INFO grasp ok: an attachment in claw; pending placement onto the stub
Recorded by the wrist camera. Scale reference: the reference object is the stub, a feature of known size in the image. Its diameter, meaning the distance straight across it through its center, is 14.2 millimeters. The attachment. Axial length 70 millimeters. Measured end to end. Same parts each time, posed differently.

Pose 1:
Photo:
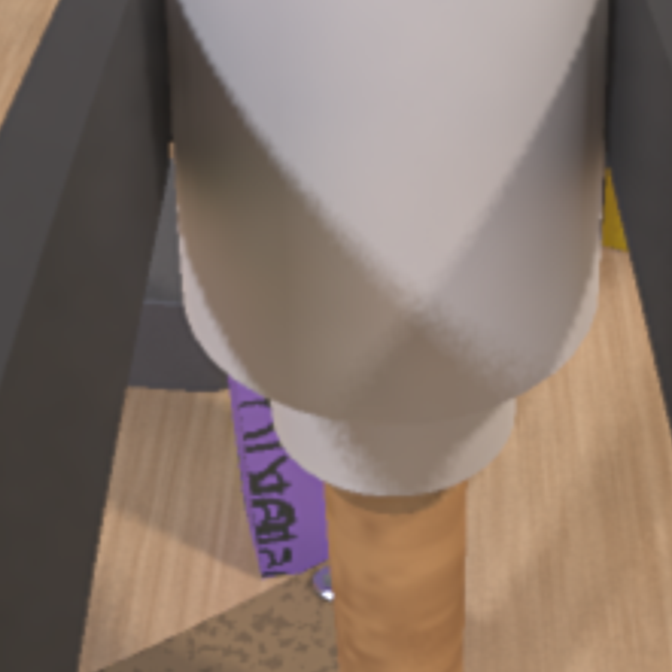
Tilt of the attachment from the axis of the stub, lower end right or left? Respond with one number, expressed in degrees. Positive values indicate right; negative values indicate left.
0.0

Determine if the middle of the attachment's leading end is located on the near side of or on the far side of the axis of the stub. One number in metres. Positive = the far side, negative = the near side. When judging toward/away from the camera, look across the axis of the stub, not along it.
0.0000

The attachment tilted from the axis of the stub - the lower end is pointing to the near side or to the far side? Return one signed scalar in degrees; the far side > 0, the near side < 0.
0.0

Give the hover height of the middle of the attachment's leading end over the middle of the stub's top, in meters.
0.0074 m

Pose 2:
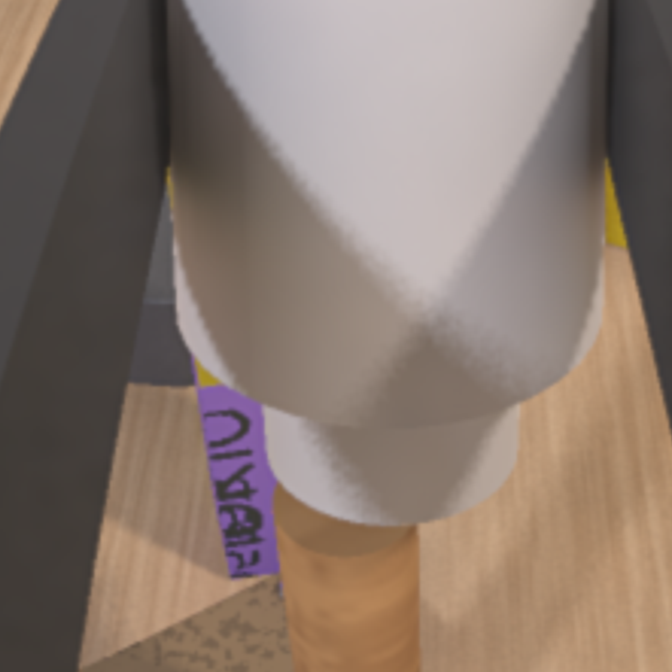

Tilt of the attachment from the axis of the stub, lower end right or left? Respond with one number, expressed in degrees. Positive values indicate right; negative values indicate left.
-0.6

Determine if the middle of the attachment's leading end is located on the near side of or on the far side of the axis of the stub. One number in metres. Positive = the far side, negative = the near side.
-0.0020

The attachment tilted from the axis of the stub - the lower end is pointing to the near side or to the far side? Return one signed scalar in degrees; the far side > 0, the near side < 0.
-9.6

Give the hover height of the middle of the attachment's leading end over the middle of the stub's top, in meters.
0.0108 m

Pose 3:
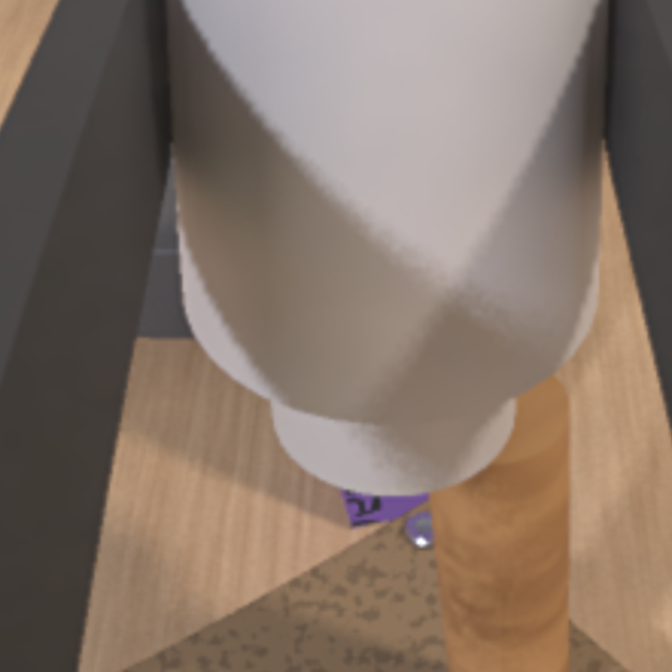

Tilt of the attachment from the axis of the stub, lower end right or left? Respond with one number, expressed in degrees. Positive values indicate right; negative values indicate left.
-3.5

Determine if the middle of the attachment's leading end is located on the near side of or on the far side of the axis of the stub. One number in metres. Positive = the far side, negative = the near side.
-0.0002

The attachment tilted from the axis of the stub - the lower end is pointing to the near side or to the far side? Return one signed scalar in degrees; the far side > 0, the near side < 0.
-2.8

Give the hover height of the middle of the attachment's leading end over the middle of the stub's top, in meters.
0.0010 m

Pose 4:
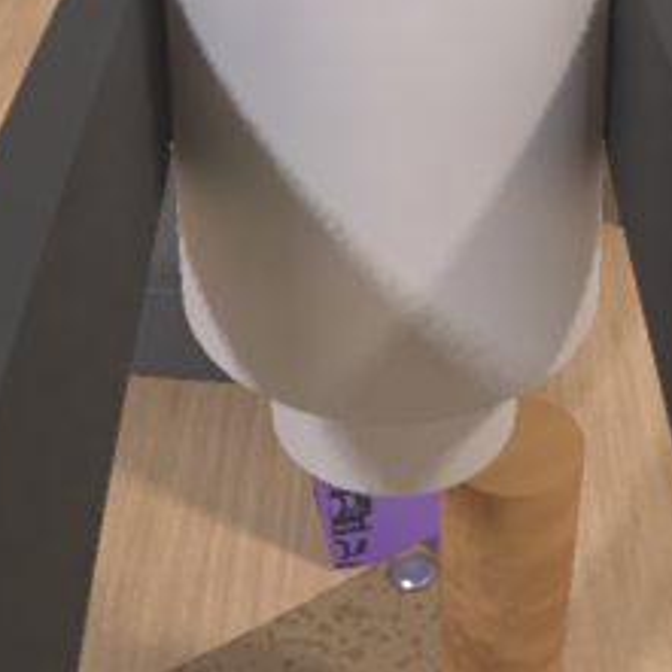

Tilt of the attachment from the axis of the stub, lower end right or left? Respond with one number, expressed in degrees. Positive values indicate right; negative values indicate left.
0.0

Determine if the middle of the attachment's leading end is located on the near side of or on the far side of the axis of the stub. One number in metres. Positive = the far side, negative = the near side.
-0.0014

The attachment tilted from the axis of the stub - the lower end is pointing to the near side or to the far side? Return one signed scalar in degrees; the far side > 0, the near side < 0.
0.0

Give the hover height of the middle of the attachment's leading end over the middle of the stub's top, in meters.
0.0059 m
